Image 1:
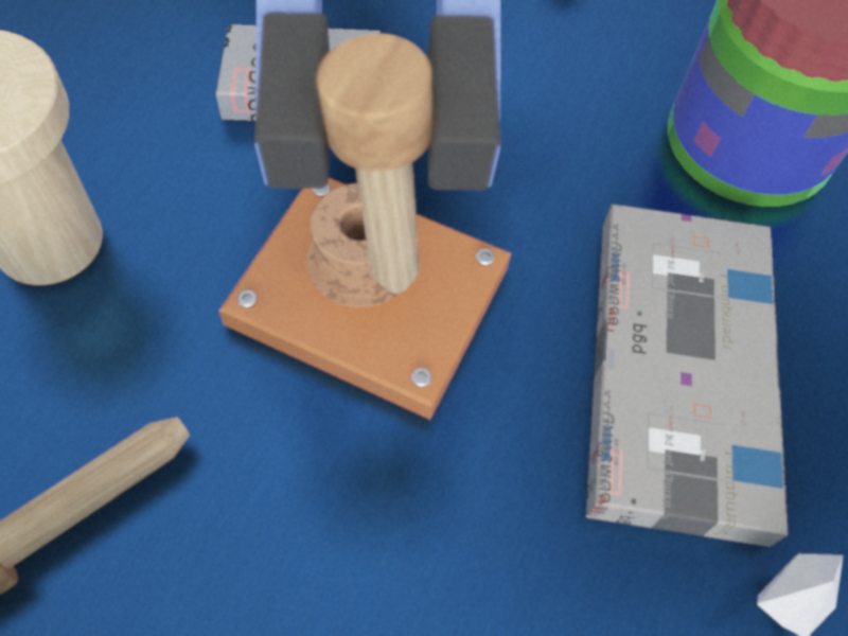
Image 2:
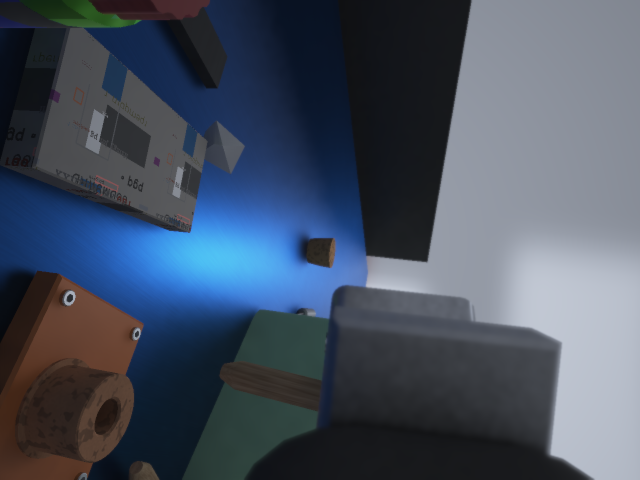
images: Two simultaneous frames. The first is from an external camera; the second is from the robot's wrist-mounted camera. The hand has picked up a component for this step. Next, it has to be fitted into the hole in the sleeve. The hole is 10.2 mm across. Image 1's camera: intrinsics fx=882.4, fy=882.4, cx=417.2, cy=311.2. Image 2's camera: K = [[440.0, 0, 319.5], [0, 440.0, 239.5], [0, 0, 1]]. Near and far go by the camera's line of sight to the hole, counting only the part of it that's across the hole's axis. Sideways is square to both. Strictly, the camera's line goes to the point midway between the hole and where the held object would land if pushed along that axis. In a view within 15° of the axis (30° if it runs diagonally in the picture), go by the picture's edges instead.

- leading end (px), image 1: (396, 282)
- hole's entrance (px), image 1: (359, 222)
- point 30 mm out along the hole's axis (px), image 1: (357, 143)
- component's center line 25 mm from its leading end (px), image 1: (389, 213)
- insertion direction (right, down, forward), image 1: [-0.04, 0.49, 0.87]
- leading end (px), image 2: (223, 371)
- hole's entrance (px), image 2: (108, 417)
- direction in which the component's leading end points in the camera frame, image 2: [-0.96, -0.17, 0.21]
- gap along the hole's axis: 21.7 mm
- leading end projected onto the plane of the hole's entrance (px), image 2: (168, 361)
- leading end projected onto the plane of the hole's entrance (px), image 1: (395, 330)
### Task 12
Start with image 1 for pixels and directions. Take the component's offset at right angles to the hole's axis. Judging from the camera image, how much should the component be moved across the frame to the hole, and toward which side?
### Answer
8.4 mm toward the left
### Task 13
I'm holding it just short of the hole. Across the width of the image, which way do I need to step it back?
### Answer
To the left.
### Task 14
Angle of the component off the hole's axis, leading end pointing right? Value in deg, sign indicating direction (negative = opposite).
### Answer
+4
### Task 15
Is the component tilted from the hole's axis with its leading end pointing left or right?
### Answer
right
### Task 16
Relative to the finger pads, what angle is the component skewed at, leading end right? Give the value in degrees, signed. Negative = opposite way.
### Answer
+4
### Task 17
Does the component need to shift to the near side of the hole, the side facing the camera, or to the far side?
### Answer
far
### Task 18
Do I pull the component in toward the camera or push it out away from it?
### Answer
Push it out away from the camera, 31.0 mm.
